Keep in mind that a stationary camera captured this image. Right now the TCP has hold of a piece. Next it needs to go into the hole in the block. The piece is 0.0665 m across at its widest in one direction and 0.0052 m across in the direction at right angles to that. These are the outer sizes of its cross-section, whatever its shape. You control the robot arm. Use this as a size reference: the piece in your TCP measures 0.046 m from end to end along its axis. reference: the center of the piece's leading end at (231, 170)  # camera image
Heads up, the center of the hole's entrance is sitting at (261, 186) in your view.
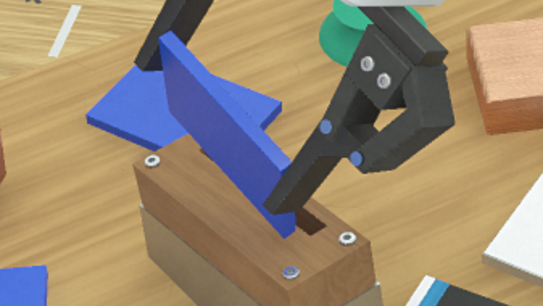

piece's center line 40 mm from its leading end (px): (225, 109)
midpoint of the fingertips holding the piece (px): (215, 135)
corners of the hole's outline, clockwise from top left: (198, 149), (215, 140), (327, 225), (310, 235)
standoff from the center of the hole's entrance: 13.6 mm
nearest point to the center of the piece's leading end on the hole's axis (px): (255, 156)
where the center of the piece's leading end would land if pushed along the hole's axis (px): (237, 200)
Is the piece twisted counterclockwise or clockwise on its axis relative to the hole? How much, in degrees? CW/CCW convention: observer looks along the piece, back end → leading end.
0 deg
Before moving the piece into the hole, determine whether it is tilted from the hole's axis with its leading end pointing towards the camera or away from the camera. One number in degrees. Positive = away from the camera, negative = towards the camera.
22
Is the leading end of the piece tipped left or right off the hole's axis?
left
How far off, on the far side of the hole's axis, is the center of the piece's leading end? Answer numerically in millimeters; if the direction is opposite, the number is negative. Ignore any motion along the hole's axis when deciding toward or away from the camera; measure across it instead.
-4.9
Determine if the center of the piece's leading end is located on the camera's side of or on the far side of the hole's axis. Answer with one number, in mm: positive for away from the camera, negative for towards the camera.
-4.9
